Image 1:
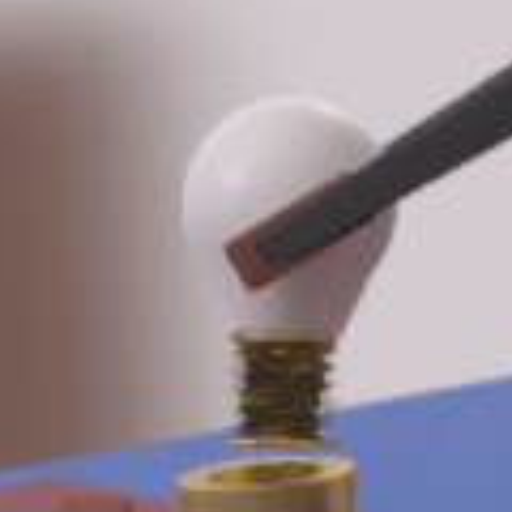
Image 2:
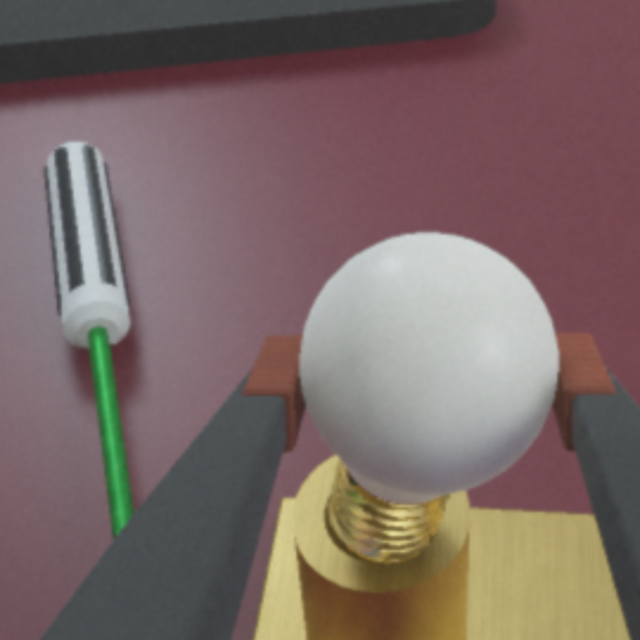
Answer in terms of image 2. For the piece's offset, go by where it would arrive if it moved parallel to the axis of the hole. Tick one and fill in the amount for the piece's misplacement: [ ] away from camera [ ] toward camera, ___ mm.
Toward camera, 2.5 mm
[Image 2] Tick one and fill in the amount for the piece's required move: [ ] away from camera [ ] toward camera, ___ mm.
Away from camera, 2.5 mm
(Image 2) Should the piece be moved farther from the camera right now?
Yes
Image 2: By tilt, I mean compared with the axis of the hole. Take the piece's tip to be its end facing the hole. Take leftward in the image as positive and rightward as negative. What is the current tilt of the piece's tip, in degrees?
10°
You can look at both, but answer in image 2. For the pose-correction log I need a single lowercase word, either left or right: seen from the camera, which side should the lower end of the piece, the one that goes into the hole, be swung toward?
right
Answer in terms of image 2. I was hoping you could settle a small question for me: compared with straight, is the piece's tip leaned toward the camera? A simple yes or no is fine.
No
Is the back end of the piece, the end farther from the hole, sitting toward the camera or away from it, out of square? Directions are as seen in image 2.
Toward the camera
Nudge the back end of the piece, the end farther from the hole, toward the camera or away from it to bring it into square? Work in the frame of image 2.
Away from it
